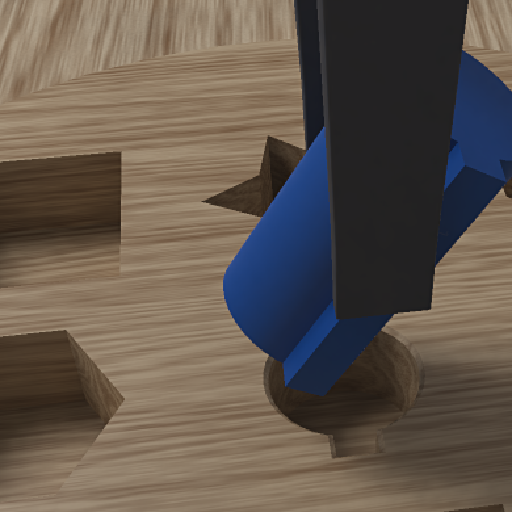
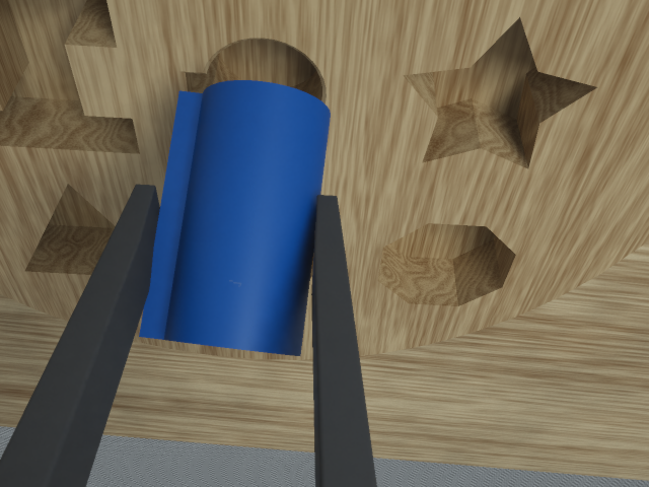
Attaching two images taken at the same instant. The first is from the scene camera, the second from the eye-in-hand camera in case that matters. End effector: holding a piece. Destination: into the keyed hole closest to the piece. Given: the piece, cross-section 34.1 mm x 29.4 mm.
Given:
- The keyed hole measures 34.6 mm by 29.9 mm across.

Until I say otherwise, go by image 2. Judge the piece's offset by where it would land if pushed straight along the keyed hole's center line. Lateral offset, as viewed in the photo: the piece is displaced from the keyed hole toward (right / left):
Right
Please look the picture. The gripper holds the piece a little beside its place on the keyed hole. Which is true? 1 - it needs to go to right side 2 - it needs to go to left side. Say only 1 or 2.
2
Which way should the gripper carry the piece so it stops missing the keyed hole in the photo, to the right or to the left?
It should carry it to the left.
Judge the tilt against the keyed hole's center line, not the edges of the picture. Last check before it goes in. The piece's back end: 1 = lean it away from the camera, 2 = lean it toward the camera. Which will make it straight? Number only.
2
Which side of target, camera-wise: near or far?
Near.
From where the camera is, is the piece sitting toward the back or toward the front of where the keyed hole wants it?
front
